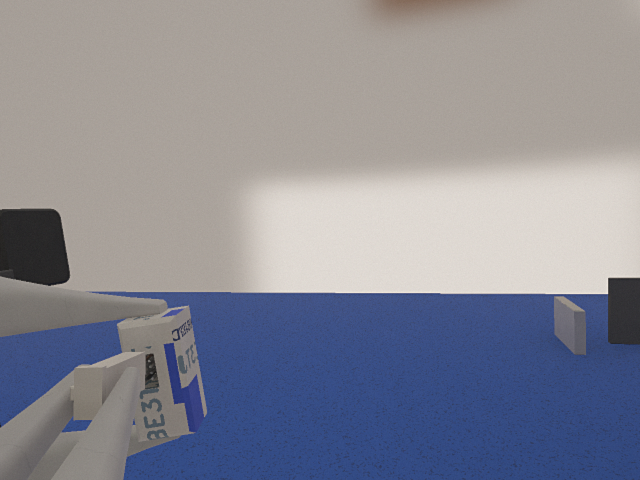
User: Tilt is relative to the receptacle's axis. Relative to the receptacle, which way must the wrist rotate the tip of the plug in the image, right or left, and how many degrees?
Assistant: Left, 2 degrees
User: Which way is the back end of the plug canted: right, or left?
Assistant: It's canted left.
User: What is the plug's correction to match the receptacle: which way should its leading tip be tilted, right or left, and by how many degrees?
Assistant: Left, 2 degrees
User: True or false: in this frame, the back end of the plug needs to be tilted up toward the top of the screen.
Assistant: False
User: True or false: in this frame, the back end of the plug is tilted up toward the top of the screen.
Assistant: True
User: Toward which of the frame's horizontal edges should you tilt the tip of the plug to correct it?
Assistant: Toward the top edge
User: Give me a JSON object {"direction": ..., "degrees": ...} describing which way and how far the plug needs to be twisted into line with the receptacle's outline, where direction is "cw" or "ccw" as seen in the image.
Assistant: {"direction": "ccw", "degrees": 7}
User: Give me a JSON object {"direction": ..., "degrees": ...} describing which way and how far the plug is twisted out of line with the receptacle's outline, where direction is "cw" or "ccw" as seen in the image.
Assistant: {"direction": "cw", "degrees": 7}
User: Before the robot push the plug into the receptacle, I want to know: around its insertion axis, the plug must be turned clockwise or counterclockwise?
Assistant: Counterclockwise
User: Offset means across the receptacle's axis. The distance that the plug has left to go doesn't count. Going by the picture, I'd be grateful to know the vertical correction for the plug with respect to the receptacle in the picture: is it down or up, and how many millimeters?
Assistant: Down, 3.2 mm
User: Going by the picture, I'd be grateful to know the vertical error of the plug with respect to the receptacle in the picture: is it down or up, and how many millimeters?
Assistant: Up, 3.2 mm
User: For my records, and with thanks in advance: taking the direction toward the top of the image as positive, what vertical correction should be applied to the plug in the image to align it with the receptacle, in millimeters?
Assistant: -3.2 mm
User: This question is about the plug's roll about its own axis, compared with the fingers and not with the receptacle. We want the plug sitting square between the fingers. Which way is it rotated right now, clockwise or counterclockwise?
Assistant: Right now it's rotated counterclockwise, by 5°.
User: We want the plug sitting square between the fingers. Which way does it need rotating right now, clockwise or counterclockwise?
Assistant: It needs rotating clockwise, by 5°.
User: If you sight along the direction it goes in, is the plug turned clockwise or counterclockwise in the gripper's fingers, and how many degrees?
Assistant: Counterclockwise, 5 degrees
